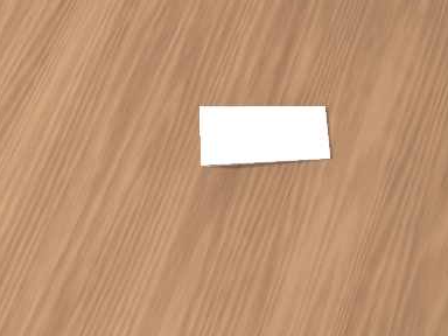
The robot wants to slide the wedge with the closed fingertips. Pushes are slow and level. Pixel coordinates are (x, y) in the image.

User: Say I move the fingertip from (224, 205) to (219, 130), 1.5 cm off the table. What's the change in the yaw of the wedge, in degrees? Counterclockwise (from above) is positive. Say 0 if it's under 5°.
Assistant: -48
